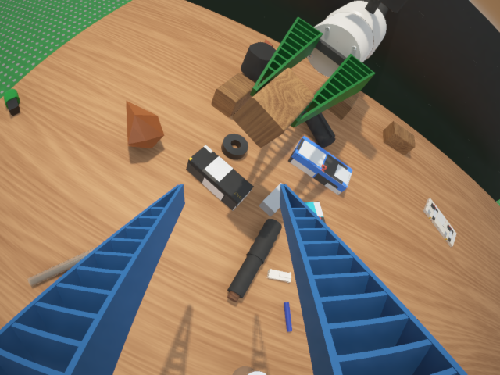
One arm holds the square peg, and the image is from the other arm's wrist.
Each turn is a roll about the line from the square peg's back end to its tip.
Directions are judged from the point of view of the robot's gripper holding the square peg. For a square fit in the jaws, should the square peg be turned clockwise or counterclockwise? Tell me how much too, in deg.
15.4° clockwise
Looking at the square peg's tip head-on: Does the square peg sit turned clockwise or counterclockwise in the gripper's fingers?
clockwise
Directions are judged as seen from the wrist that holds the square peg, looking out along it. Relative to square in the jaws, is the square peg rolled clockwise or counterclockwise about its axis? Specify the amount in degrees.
15.4° counterclockwise
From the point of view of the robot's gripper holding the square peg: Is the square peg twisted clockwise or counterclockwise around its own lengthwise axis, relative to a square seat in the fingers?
counterclockwise
